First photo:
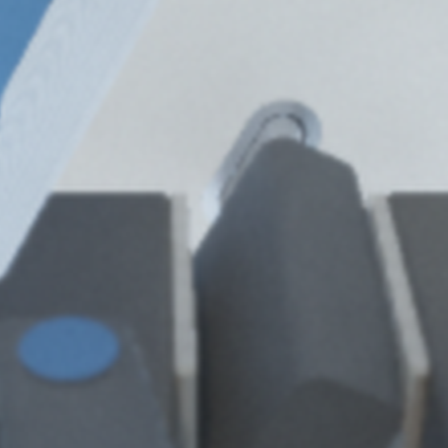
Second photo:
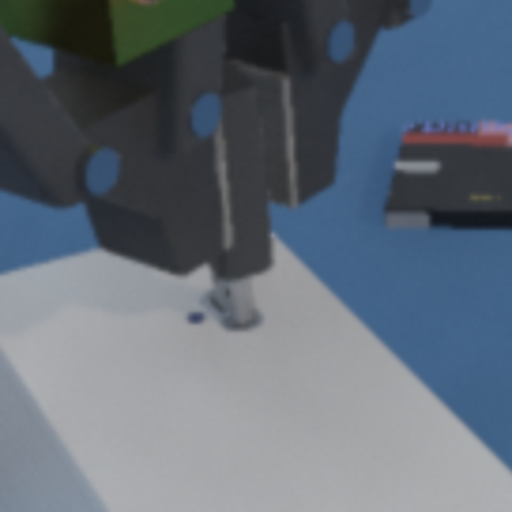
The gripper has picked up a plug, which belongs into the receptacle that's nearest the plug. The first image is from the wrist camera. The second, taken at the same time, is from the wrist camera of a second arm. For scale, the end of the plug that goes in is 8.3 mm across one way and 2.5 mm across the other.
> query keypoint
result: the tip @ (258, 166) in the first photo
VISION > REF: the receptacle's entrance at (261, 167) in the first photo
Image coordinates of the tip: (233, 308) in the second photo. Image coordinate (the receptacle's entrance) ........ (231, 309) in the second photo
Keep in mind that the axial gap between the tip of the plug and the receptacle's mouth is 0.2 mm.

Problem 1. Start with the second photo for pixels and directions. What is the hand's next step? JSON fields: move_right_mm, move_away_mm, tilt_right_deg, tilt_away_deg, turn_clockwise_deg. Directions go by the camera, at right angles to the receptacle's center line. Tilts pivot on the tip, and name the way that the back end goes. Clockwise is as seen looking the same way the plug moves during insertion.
{"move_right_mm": -0.3, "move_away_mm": 0.0, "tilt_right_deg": 0, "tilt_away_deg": 0, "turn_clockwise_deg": 0}
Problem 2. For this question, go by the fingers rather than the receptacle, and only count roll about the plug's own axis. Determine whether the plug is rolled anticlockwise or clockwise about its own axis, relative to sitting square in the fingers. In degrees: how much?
26.9 degrees clockwise
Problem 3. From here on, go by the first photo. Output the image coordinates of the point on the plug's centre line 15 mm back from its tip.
(277, 303)
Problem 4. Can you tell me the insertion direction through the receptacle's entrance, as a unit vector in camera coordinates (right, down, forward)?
[0.00, -0.47, 0.88]
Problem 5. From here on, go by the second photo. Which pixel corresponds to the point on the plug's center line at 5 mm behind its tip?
(230, 269)
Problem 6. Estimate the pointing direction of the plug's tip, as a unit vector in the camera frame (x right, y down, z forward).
[0.03, 0.88, 0.46]
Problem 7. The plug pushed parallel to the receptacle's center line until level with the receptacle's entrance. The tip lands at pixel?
(234, 309)
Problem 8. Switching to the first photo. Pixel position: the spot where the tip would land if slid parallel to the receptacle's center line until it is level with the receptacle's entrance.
(258, 165)
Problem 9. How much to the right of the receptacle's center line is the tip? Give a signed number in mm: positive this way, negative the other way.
0
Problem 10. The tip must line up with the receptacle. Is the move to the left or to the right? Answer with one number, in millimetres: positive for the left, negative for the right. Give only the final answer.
0
